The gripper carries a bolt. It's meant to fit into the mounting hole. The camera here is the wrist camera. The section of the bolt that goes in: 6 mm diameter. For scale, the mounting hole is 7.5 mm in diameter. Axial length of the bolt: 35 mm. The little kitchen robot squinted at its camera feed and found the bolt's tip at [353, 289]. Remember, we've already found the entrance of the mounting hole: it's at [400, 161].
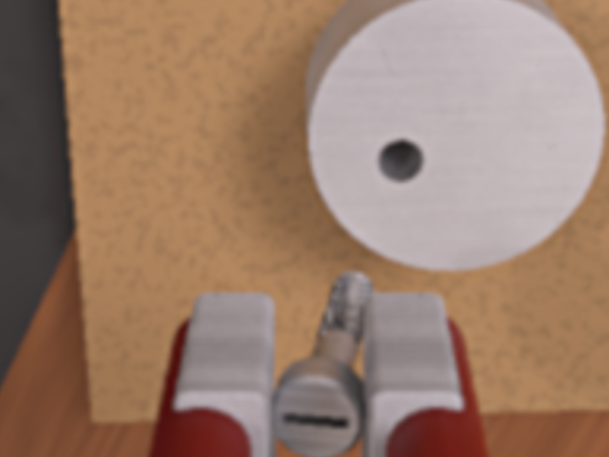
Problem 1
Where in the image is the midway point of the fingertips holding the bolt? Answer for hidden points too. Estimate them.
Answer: [318, 380]
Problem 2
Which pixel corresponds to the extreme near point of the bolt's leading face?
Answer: [349, 271]
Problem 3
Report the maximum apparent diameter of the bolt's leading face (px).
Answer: 41
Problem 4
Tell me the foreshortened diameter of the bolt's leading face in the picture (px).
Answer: 37
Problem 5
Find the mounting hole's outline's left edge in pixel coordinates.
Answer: [378, 165]
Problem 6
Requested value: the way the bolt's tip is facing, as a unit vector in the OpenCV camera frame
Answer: [0.15, -0.36, 0.92]
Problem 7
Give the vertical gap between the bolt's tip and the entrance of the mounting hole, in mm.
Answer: 33.8
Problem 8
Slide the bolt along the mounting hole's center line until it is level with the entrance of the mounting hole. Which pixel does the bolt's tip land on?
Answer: [341, 196]
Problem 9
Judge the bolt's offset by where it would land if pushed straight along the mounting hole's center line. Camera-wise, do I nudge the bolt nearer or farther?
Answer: nearer
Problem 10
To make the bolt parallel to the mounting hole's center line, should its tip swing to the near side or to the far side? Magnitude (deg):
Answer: 2° to the near side
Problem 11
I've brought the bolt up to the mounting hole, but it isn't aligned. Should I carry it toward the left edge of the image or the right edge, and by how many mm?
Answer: The right edge, 10.6 mm
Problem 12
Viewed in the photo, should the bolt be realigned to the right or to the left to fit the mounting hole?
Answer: Right
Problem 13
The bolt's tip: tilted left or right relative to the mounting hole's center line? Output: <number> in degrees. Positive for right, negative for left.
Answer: 10
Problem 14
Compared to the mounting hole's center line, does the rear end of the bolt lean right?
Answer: no
